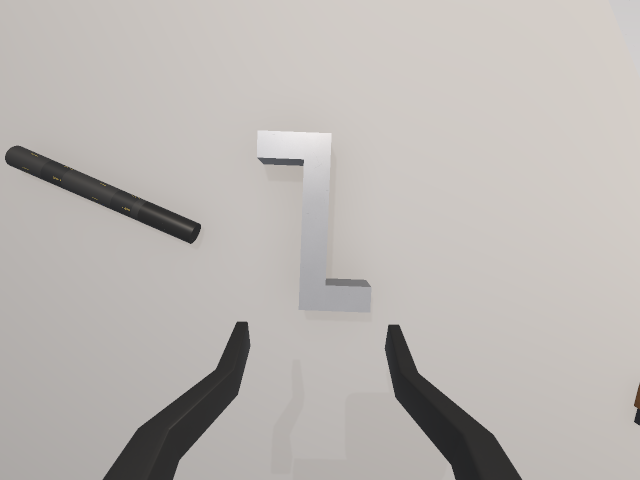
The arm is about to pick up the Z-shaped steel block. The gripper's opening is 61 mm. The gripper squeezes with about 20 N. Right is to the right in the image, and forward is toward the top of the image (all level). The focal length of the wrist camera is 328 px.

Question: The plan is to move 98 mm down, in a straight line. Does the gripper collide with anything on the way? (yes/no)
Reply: yes
